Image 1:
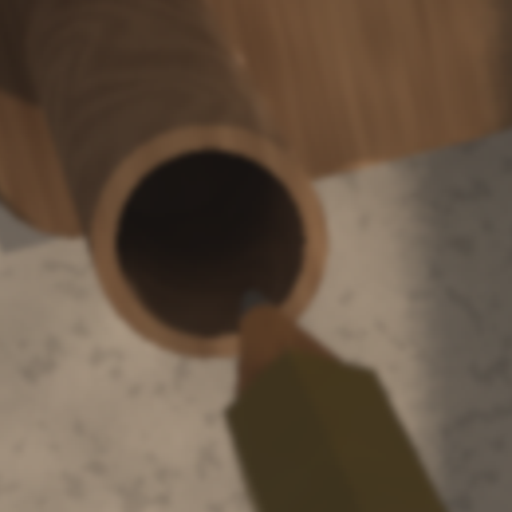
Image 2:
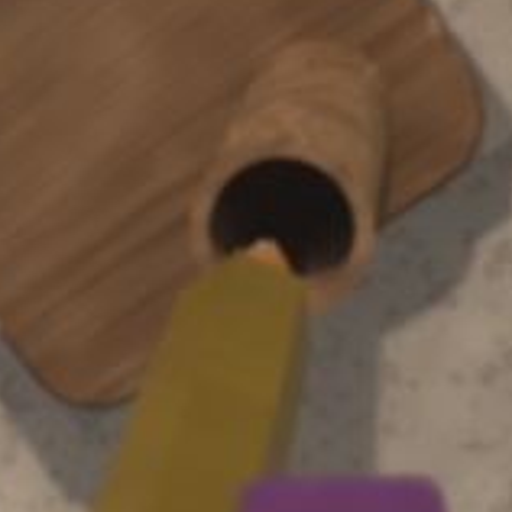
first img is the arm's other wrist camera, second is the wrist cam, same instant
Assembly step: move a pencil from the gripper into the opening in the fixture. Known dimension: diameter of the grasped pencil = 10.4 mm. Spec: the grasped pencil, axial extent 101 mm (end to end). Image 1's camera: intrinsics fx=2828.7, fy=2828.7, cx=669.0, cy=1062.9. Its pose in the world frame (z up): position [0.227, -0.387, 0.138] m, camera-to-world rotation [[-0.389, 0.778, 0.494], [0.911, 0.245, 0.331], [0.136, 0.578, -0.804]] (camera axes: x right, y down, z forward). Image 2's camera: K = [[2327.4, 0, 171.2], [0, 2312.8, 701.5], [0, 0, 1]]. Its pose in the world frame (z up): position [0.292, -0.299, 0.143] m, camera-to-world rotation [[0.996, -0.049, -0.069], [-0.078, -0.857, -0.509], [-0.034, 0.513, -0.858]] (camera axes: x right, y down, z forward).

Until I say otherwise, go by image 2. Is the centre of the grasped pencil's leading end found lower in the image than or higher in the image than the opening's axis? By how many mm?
higher, 1.1 mm
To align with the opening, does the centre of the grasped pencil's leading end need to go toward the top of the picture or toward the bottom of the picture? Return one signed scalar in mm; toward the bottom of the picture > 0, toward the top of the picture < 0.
1.1
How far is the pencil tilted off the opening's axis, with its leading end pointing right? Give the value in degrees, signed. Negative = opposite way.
0
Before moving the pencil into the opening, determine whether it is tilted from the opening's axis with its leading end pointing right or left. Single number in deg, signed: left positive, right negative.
0
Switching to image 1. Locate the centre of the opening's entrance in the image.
(211, 245)
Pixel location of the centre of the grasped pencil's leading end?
(251, 298)
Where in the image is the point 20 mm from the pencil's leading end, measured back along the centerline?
(302, 413)
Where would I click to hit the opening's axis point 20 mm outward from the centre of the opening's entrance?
(256, 348)
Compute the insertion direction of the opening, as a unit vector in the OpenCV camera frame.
[-0.27, -0.54, 0.80]
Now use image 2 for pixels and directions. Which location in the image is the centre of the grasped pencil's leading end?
(269, 246)
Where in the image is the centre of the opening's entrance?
(281, 230)
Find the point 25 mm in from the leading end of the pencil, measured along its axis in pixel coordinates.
(244, 328)
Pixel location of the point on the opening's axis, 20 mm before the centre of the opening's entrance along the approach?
(262, 289)
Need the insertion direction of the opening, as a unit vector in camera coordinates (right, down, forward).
[0.12, -0.41, 0.90]
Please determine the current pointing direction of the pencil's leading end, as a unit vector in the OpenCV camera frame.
[0.11, -0.42, 0.90]
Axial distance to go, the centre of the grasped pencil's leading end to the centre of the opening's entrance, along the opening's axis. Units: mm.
10.3 mm
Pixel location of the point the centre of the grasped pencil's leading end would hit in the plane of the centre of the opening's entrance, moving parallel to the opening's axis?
(278, 217)
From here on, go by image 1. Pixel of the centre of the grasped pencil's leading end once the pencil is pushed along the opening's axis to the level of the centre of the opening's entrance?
(228, 247)
